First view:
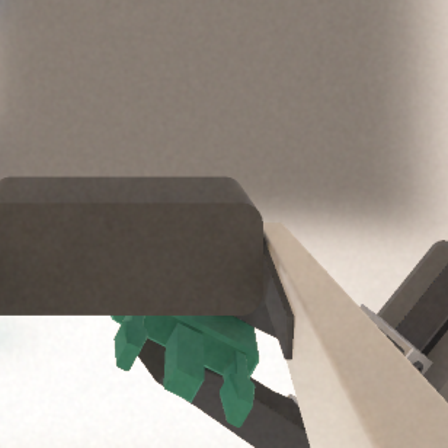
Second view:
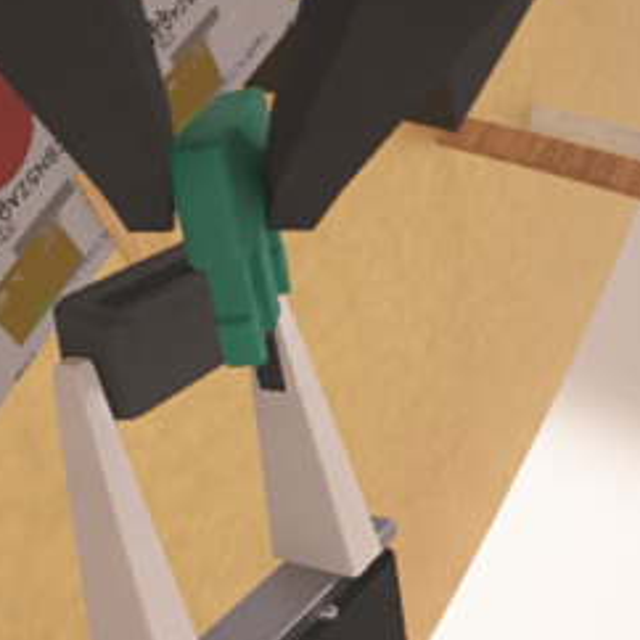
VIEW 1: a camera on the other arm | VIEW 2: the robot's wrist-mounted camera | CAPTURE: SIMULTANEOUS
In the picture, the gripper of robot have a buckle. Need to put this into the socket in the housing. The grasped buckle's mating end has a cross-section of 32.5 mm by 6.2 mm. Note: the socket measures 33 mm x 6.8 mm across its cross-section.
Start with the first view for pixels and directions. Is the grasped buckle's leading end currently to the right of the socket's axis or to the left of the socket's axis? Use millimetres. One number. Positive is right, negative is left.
4.8

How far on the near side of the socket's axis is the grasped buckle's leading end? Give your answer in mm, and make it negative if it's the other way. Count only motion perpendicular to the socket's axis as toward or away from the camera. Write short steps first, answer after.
The first view: leading end at (183, 385), socket at (138, 235)
The second view: leading end at (261, 324), socket at (161, 277)
Let g be the gap along the axis, d the offset away from the first view's camera, and s the offset to the right in the first view
s ≈ 4.8 mm
In the first view it looks -31.2 mm out along the axis: 0.3 g - 0.95 d + 0.05 s = -31.2
In the second view it looks -9.7 mm out along the axis: 0.93 g - 0.29 d - 0.22 s = -9.7
Solving: g = 1.1 mm, d = 33.5 mm
=> -33.5

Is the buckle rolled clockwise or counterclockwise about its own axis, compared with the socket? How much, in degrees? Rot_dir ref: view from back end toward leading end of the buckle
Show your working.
Across its leading end, its midline runs from (121, 354) to (246, 416)
Matched to the socket, that would run from (114, 381) to (254, 389)
So it's rolled about 26° counterclockwise
=> counterclockwise, 26 degrees

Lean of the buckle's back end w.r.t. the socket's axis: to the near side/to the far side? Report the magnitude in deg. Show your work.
Leading end at (183, 385)
20 mm back along its center line: (184, 334)
If it were straight, that would be at (176, 342)
The difference has a component of 6.7 px to the near side
At about 4.13 px/mm, that's 6.7 / 4.13 = 1.6 mm
Its back end leans asin(1.6 / 20) = 5° that way, so its leading end points to the far side
=> near side, 5 degrees

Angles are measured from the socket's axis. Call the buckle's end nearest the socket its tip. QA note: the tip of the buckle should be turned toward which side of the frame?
Right

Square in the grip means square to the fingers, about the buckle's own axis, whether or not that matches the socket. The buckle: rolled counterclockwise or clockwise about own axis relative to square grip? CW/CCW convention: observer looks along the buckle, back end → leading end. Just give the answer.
clockwise
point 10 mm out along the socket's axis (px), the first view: (137, 220)
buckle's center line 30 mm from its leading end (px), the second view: (227, 157)
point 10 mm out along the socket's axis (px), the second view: (156, 230)
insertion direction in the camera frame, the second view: [0.07, 0.88, 0.46]
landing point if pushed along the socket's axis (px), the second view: (261, 330)
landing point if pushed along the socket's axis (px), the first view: (184, 388)
